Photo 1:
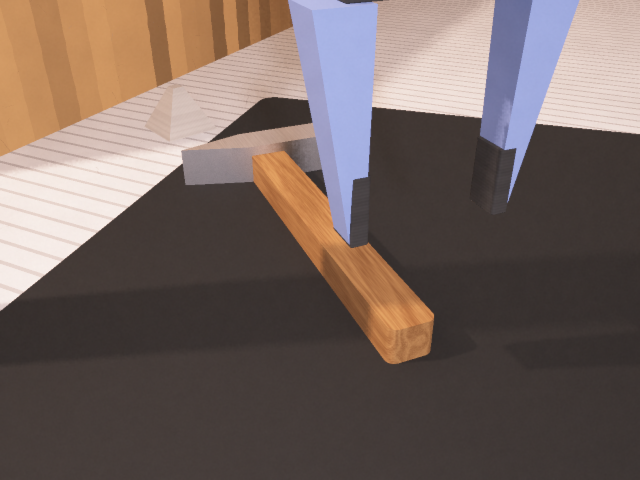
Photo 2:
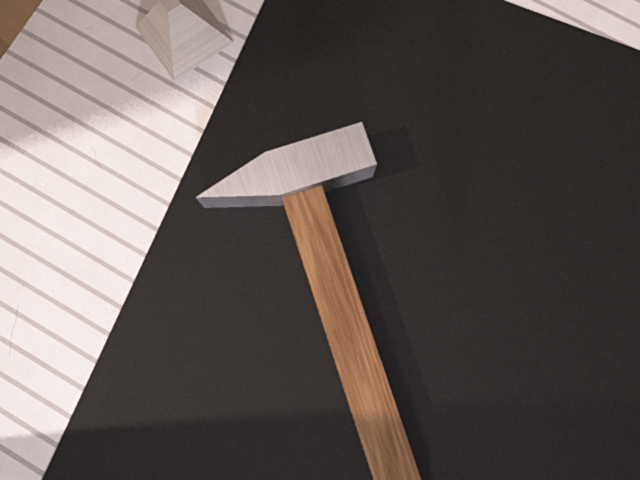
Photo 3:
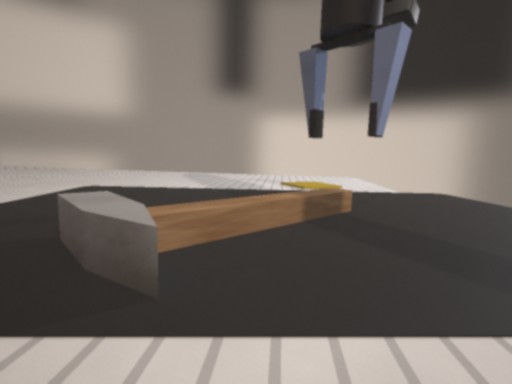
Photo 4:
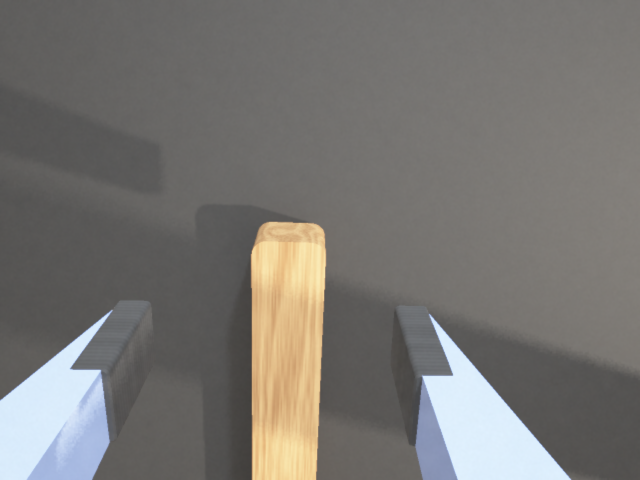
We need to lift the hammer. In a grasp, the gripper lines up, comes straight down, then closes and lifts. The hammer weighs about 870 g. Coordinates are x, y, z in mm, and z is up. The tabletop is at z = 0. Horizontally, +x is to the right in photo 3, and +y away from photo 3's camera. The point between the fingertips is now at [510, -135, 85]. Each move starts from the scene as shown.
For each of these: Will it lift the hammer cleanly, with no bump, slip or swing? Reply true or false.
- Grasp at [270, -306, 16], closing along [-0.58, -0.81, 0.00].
false
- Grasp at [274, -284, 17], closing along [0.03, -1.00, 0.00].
false
